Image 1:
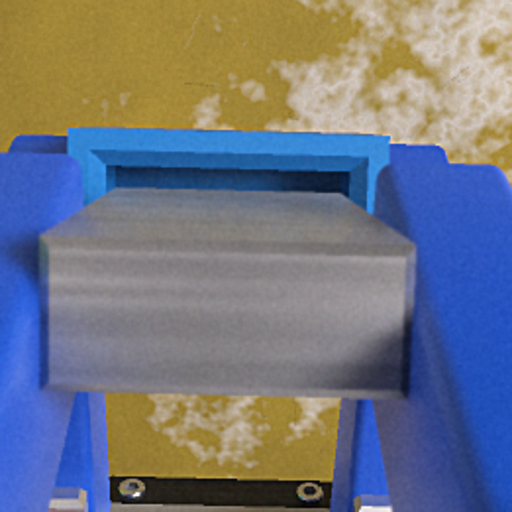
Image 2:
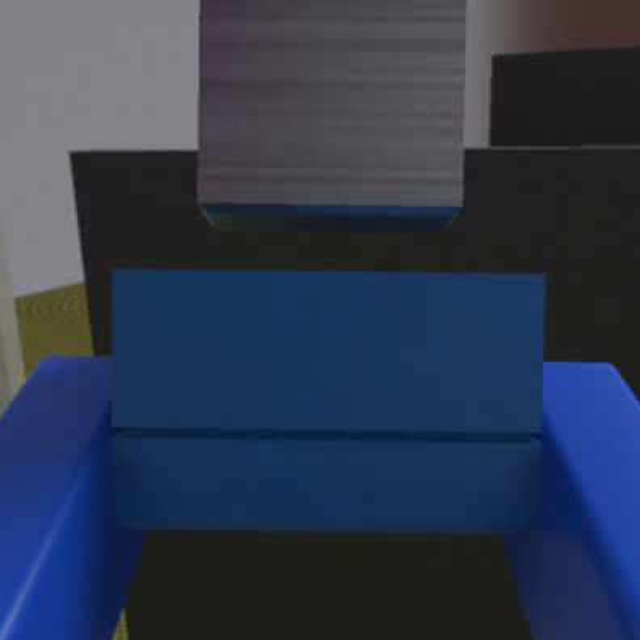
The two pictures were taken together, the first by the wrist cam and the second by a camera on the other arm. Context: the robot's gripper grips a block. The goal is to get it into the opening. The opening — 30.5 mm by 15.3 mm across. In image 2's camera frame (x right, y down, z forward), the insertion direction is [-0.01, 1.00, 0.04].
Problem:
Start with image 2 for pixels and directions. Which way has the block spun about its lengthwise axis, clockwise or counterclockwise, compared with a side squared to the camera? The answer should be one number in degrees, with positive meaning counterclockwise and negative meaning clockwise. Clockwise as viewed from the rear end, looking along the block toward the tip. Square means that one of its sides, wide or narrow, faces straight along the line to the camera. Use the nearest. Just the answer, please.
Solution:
0
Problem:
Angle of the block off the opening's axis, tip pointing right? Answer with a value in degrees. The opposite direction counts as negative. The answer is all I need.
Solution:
0
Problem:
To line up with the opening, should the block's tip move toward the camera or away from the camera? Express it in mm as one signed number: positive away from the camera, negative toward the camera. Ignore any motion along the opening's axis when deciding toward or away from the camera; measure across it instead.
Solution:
-0.1
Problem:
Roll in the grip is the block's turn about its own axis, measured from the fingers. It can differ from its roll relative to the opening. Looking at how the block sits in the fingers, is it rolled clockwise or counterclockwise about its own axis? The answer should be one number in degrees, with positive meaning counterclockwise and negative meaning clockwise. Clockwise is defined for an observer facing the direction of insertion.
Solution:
0
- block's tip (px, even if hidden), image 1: [226, 236]
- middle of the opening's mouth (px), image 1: [226, 231]
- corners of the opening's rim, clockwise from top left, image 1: [104, 166], [351, 172], [347, 295], [103, 289]
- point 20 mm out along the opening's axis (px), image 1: [226, 250]
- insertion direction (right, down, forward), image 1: [0.00, -0.12, 0.99]
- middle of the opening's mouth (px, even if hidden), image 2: [328, 288]
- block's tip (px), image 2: [329, 223]
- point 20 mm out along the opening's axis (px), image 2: [330, 95]
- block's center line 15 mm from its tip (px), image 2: [331, 78]
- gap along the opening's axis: 6.7 mm
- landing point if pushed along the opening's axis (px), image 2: [328, 288]
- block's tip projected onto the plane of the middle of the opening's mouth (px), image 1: [227, 230]
